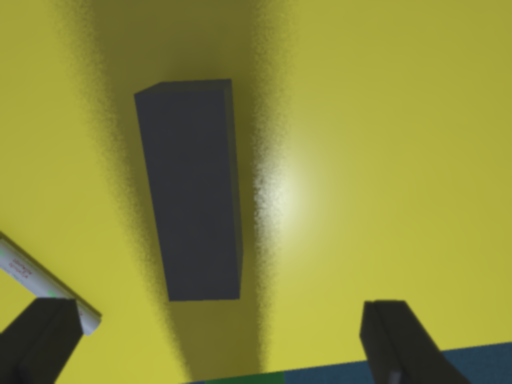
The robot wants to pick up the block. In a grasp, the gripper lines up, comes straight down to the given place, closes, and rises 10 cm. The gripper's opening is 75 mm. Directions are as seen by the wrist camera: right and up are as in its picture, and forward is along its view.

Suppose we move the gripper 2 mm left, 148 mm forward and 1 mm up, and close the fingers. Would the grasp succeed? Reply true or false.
false

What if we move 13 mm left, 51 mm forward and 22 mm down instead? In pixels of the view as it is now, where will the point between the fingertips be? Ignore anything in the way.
[201, 328]

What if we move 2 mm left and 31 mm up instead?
[213, 199]

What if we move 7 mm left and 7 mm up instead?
[195, 289]

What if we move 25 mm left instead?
[128, 316]

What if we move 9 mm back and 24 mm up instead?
[216, 231]

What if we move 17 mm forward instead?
[225, 298]
